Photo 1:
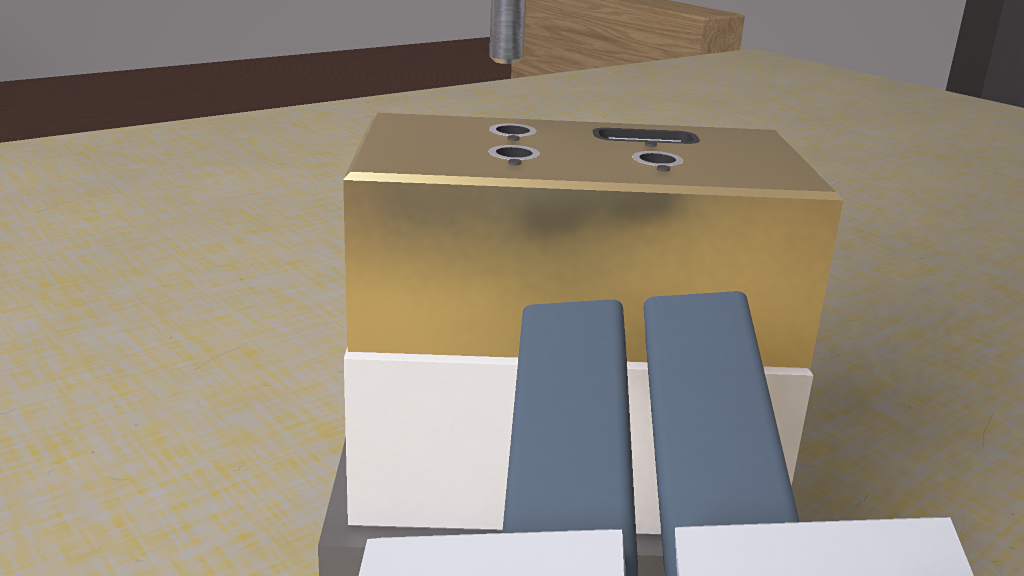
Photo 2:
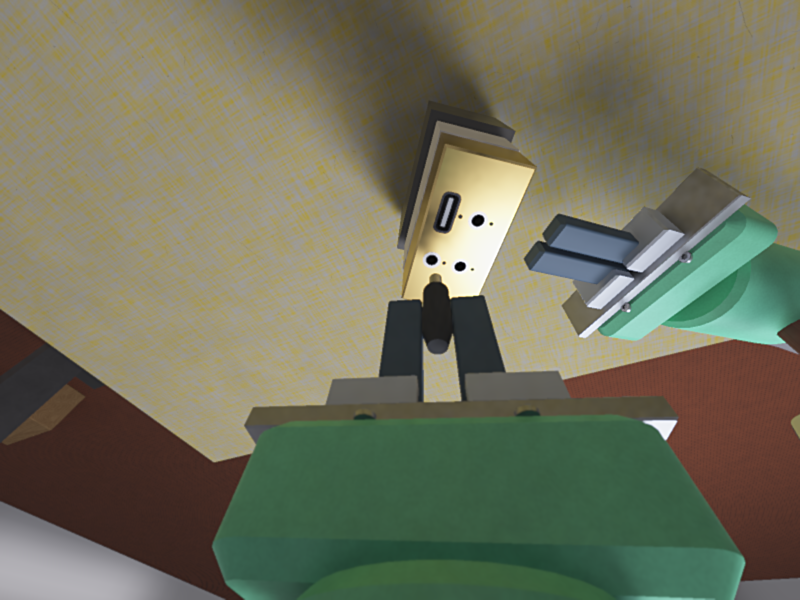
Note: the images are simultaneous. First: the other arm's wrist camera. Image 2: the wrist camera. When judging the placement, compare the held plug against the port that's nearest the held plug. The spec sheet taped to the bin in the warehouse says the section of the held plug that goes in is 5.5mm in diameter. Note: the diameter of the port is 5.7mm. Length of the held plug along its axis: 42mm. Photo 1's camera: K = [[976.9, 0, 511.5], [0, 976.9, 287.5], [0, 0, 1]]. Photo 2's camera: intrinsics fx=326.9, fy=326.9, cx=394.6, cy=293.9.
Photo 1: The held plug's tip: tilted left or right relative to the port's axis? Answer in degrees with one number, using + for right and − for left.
1
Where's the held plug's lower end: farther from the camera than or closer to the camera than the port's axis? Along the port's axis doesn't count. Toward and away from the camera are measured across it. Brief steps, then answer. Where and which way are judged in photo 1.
Photo 1: tip at (506, 61), port at (512, 129)
Photo 2: tip at (435, 277), port at (431, 260)
Let g be the gap along the axis, d the offset away from photo 1's camera, and s the offset to the right in photo 1
s ≈ -1.6 mm
In photo 1 it looks 10.7 mm out along the axis: 0.97 g + 0.26 d = 10.7
In photo 2 it looks 1.1 mm across the axis (right is positive): -0.94 d + 0.35 s = 1.1
Solving: g = 11.5 mm, d = -1.8 mm
Final answer: closer
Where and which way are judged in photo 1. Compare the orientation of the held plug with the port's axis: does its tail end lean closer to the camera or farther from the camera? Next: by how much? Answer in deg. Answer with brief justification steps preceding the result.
If it were straight, the held plug would be seen about 79° from end-on
It's seen about 80° from end-on
Its tail end leans 80 - 79 = 1° farther from the camera, so its tip points closer to the camera
Final answer: 1° farther
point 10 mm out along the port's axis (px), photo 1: (515, 69)
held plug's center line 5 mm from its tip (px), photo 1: (507, 29)
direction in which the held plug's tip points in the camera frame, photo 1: [-0.04, 0.92, 0.39]
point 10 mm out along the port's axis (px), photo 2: (432, 271)
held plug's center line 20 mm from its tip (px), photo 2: (436, 306)
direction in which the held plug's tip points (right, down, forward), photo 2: [0.08, -0.57, 0.82]
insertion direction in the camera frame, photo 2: [0.06, -0.57, 0.82]
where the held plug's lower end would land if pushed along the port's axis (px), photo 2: (434, 264)
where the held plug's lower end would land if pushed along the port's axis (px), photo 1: (503, 132)
